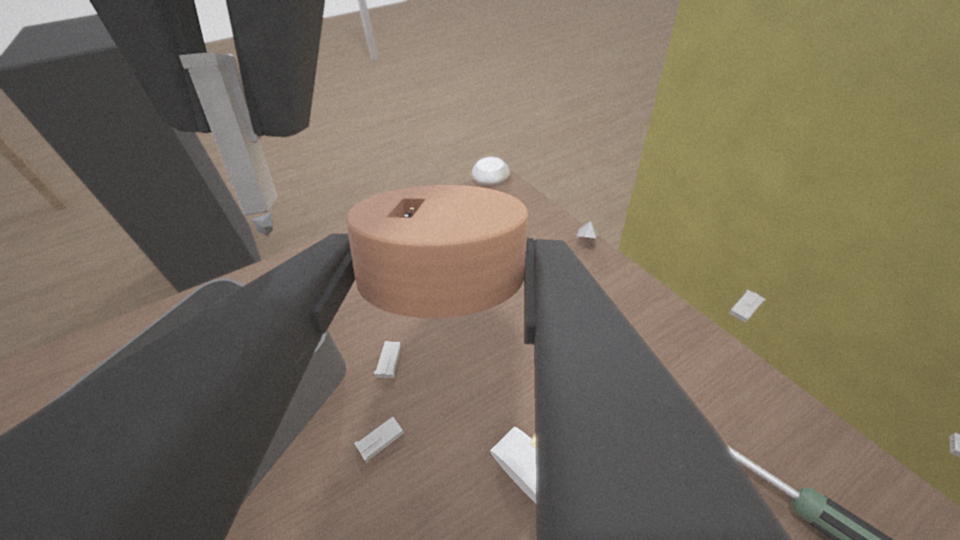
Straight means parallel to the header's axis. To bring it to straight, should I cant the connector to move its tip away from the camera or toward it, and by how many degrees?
Tip away from the camera, 2°
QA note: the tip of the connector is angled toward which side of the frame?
Right
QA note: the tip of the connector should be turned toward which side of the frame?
Left
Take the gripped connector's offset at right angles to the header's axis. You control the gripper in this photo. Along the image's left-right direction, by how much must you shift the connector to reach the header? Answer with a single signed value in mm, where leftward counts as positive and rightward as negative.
-30.3 mm
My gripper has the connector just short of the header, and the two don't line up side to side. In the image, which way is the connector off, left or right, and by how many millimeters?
Left, 30.3 mm
